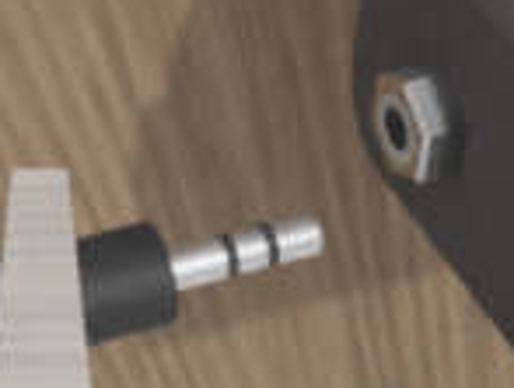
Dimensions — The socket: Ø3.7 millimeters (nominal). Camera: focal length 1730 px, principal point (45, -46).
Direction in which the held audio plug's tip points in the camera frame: [0.94, -0.19, 0.27]
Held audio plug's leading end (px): (317, 231)
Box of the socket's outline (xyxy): [384, 106, 408, 151]
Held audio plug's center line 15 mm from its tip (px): (146, 275)
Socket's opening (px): (396, 129)
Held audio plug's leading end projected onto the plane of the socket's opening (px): (395, 210)
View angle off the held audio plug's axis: 67 degrees
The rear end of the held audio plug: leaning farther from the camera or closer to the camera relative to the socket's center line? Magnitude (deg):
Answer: 0 degrees
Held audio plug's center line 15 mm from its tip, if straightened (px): (146, 275)
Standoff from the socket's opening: 7.2 mm
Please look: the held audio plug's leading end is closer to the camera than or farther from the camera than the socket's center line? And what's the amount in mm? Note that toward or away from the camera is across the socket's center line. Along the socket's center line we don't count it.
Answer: 4.4 mm farther
